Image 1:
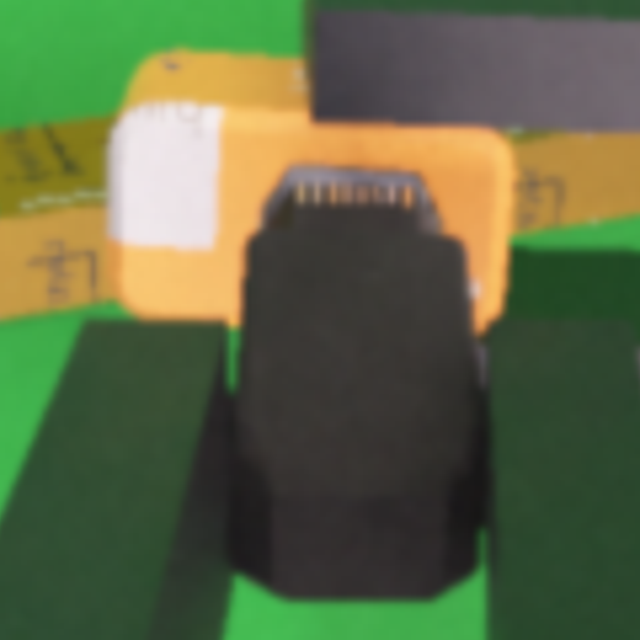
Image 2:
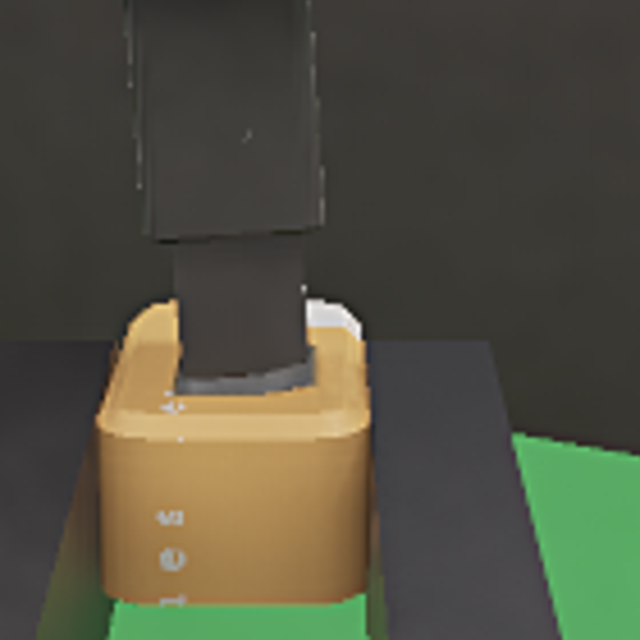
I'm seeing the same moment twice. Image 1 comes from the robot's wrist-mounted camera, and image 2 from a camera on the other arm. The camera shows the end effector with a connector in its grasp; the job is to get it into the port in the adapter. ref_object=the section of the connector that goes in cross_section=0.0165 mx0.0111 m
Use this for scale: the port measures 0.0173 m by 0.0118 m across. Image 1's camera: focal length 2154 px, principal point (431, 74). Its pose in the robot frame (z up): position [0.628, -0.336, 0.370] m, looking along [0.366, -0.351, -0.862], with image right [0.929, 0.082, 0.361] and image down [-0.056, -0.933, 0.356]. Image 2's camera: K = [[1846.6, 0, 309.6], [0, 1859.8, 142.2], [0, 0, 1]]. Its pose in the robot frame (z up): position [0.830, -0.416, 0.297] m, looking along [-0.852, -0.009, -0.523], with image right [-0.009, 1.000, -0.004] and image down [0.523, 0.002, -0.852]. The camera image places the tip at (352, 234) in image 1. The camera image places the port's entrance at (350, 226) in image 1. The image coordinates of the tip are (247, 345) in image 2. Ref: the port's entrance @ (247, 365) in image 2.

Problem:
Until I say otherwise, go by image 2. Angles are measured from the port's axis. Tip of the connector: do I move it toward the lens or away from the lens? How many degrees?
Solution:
Toward the lens, 3°
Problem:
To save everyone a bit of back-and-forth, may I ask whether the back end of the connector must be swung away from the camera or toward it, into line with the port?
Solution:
Away
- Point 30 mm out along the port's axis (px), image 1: (336, 374)
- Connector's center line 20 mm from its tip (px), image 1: (354, 344)
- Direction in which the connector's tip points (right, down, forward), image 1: [-0.04, -0.42, 0.91]
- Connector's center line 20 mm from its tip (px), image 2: (230, 129)
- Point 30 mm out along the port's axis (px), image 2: (245, 35)
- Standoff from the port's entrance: 2 mm
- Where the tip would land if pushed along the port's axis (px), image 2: (247, 366)
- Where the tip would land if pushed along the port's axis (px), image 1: (353, 226)
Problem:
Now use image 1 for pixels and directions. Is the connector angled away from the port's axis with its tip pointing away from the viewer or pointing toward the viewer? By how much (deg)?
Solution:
4 degrees toward
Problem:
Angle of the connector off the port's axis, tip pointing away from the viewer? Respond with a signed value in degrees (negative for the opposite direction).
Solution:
-4
